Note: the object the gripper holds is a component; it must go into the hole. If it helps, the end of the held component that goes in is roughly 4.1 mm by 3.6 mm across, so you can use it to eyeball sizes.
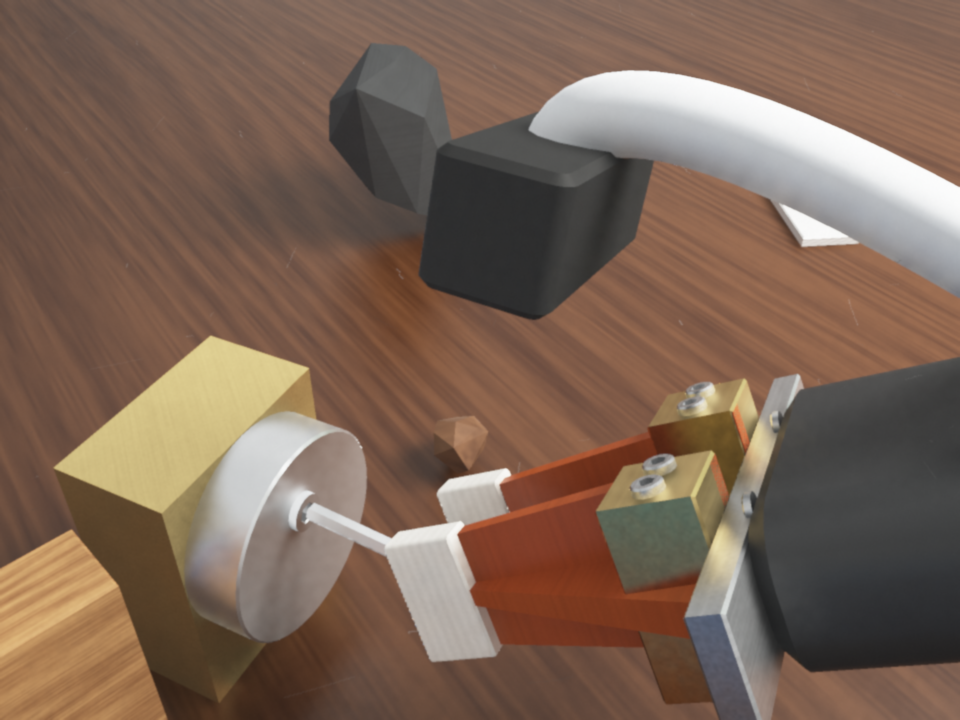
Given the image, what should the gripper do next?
Swing the component's tail end 3° toward the top of the picture and 2° to the far side, pivoting on its tip. Turn it 4° counterclockwise, as seen from its tail end. Shift the component 0.6 mm toward the bottom of the picture and 2.2 mm to the far side. Then guide it straight in.
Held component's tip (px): (311,511)
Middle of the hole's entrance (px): (307,512)
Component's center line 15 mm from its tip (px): (366,537)
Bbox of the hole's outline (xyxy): [301, 503, 313, 522]
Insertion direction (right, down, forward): [-0.90, -0.27, 0.35]
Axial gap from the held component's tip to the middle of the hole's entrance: 1.7 mm
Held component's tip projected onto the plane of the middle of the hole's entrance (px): (304,508)
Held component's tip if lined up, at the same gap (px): (314,515)
